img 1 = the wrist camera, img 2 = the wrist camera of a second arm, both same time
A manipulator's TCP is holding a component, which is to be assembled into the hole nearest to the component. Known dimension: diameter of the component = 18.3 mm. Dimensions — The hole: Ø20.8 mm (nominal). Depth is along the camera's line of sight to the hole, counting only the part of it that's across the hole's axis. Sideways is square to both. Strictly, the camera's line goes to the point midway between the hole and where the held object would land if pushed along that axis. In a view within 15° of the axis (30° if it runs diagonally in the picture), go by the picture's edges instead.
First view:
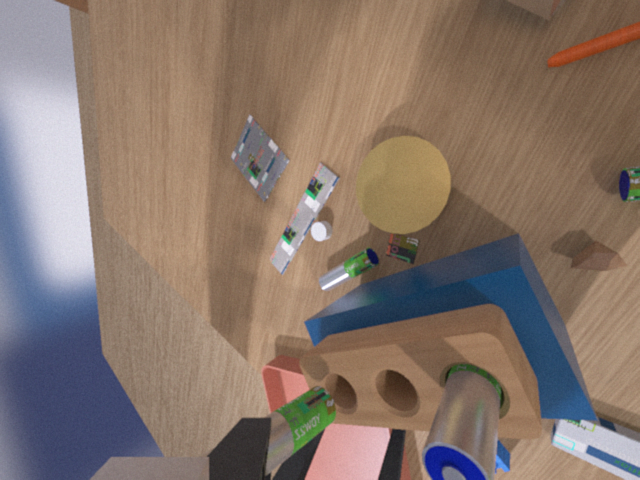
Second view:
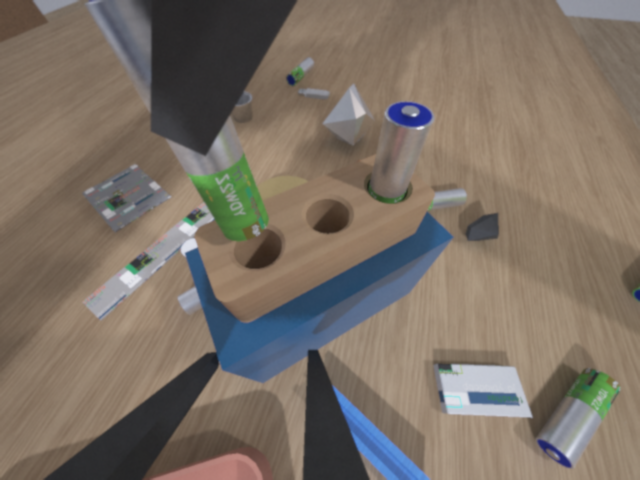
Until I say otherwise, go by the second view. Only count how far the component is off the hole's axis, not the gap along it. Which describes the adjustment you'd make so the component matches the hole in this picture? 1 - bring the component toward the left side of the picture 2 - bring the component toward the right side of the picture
2
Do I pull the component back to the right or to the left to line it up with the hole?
right
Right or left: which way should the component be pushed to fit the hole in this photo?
It should be pushed to the right.
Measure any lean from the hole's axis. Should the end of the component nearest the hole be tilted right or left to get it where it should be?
left
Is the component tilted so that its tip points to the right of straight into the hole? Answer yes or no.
yes
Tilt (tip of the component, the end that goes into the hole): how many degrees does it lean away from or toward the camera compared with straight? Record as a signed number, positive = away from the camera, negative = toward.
-11°
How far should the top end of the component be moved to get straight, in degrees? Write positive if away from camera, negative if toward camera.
-11°
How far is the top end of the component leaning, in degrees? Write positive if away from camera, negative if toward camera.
+11°
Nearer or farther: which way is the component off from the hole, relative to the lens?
Farther
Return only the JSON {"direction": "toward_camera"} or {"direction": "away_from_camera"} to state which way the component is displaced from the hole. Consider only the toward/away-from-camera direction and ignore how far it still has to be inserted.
{"direction": "away_from_camera"}
